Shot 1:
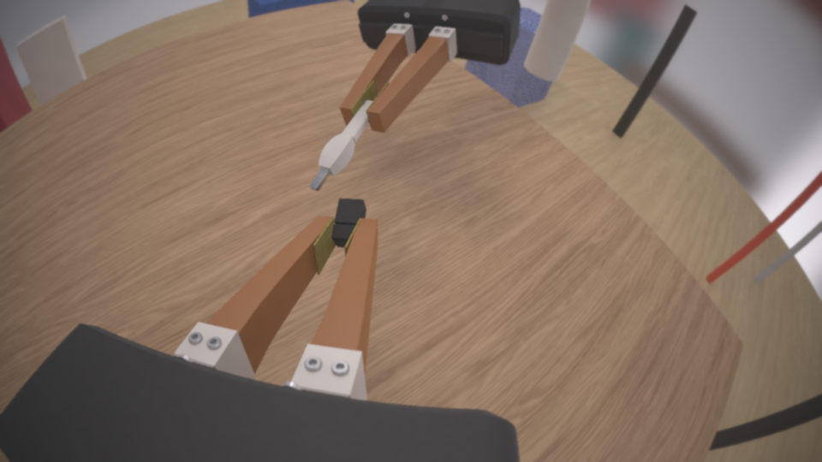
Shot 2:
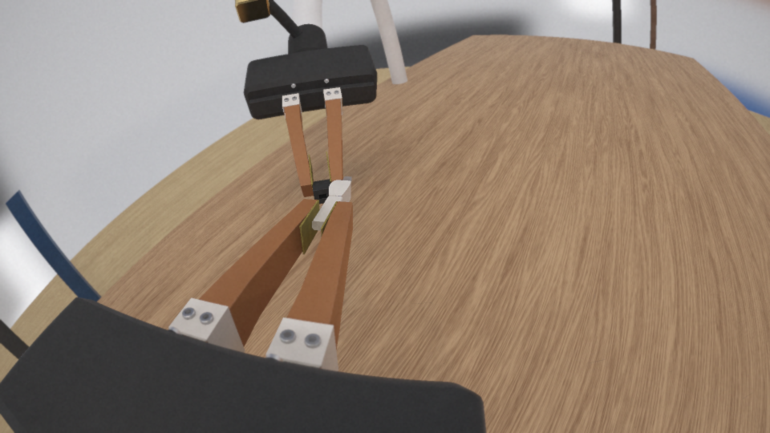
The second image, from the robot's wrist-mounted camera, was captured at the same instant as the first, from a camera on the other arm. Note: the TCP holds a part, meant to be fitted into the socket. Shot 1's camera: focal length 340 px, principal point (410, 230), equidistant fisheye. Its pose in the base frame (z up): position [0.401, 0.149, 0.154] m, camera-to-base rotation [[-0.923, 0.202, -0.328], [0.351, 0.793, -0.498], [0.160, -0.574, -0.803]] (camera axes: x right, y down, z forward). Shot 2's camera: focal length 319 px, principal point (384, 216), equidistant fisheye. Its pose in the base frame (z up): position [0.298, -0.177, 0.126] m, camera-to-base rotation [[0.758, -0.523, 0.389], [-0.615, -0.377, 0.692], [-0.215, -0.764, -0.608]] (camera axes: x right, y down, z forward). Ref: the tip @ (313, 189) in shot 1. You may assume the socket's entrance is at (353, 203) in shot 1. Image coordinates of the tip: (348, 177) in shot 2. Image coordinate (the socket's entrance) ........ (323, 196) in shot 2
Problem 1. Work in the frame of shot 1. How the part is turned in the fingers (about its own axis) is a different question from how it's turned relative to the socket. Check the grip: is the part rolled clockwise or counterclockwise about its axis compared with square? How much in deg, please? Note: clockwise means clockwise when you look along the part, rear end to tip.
Hard to tell from this view: probably between 22 degrees clockwise and 12 degrees counterclockwise. I'd look again from closer, or from another side.

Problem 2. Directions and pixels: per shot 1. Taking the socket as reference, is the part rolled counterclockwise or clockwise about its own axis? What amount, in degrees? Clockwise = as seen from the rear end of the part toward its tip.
Hard to tell from this view: probably between 22 degrees clockwise and 12 degrees counterclockwise. I'd look again from closer, or from another side.

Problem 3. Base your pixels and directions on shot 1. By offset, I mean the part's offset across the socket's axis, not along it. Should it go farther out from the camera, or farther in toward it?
Farther out from the camera, 4.0 mm.

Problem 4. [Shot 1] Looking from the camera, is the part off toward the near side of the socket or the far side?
Near side

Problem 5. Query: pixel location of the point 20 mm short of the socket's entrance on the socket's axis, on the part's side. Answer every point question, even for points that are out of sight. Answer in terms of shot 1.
(358, 174)

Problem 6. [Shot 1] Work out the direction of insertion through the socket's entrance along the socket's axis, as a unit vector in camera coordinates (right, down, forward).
[-0.09, 0.91, -0.41]

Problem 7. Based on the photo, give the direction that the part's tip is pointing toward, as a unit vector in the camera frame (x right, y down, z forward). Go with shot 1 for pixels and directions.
[-0.39, 0.82, -0.41]

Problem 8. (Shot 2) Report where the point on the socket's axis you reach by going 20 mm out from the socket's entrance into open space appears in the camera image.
(323, 205)

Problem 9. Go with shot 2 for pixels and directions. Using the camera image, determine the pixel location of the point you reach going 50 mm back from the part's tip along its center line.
(332, 206)

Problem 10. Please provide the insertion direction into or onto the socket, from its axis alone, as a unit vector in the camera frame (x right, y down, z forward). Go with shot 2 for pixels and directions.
[-0.20, -0.39, 0.90]

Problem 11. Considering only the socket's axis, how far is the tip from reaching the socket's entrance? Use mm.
1.4 mm

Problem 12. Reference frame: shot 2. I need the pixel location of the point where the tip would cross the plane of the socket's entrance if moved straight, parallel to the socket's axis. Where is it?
(348, 177)

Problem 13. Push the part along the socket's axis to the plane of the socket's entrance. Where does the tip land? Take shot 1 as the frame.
(313, 191)

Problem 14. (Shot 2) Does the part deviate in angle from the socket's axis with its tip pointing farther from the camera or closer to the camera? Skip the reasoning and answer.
closer

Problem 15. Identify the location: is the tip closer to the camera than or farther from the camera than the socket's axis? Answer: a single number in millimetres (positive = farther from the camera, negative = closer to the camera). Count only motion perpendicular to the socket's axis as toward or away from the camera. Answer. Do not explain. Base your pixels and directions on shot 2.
-11.1

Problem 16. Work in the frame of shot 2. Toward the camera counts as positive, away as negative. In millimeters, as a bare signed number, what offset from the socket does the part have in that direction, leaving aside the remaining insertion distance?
11.1
